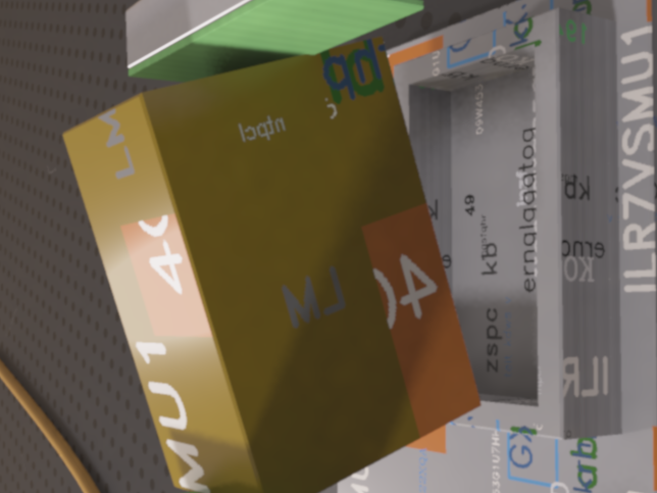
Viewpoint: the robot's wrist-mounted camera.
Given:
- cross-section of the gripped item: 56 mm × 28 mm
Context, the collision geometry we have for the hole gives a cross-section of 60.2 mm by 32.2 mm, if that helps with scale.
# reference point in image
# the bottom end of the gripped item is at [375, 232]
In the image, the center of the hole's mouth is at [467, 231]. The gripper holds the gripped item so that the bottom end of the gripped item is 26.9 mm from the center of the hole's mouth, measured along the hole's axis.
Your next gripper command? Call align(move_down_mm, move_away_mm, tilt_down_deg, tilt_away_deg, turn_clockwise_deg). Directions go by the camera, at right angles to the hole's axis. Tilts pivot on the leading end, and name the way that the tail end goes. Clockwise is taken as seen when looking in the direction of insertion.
align(-1.2, 7.6, -19, 2, 0)

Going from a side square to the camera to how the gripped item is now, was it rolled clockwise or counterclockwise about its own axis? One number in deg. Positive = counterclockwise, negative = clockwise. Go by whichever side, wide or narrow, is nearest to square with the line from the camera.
-8

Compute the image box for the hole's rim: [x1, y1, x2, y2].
[408, 43, 538, 406]

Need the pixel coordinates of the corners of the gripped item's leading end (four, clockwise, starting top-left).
[278, 79], [383, 35], [483, 404], [368, 393]

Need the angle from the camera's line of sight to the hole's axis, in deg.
47 degrees

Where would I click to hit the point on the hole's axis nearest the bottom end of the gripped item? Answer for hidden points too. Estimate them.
[347, 223]

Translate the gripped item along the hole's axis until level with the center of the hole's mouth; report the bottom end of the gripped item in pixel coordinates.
[498, 240]

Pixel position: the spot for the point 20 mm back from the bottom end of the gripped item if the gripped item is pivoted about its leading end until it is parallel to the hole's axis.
[267, 226]
